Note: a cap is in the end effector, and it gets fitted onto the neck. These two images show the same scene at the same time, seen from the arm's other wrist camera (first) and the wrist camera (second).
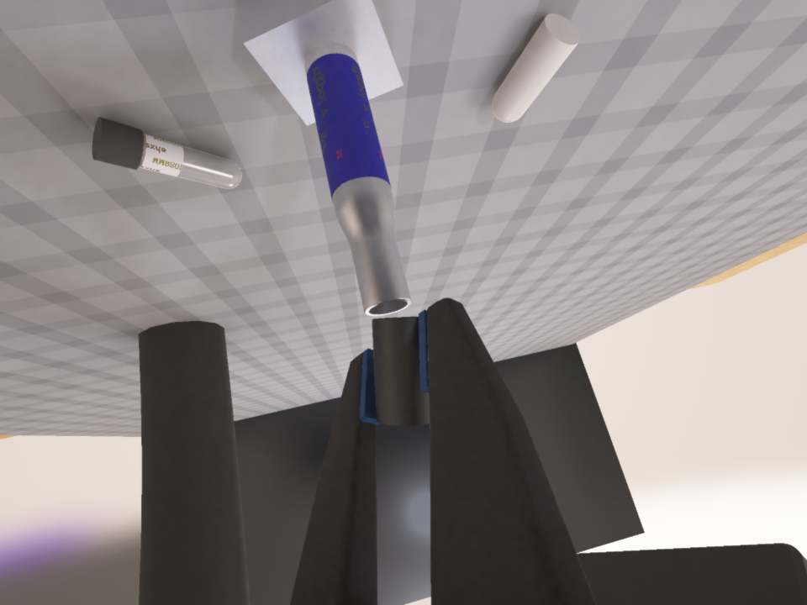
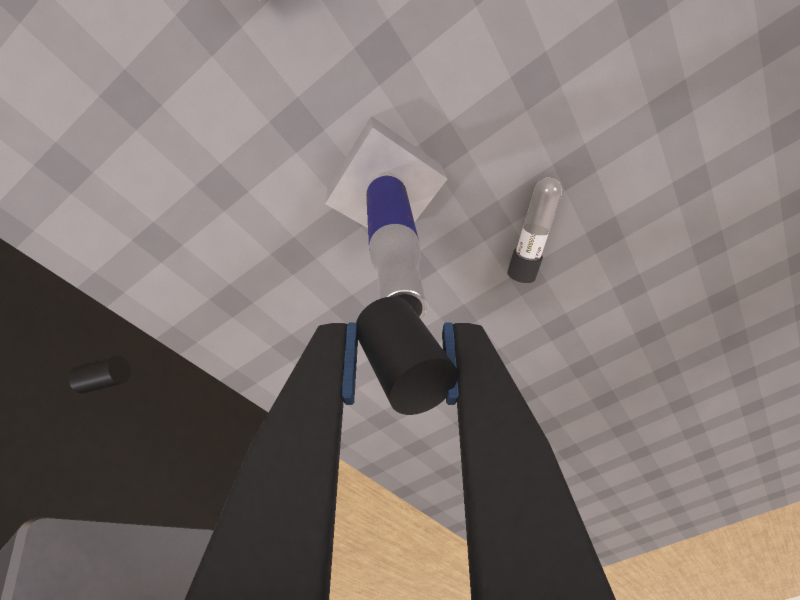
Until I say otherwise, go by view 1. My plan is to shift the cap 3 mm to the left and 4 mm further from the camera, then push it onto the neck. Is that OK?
No. Swing the cap's rear end 11° to the right and 14° nearer to the camera, pivoting on its leading end. Then make that move, and guide it straight on.
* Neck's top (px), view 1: (388, 307)
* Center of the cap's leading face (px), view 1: (404, 317)
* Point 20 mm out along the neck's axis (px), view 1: (407, 389)
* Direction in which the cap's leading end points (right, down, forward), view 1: [-0.05, -1.00, 0.05]
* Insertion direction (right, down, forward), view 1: [-0.23, -0.93, 0.29]
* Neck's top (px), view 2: (403, 309)
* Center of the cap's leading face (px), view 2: (384, 322)
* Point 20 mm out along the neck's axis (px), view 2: (412, 367)
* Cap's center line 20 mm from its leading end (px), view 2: (418, 378)
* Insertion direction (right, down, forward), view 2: [-0.09, -0.59, 0.80]
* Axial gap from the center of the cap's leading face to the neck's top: 4 mm
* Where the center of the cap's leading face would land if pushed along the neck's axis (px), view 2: (383, 311)
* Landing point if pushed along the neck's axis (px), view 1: (400, 300)

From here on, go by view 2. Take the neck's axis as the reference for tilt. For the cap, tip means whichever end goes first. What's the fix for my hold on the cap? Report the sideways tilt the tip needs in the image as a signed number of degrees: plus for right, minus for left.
18°

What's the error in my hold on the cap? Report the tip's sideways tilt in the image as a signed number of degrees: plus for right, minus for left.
-18°
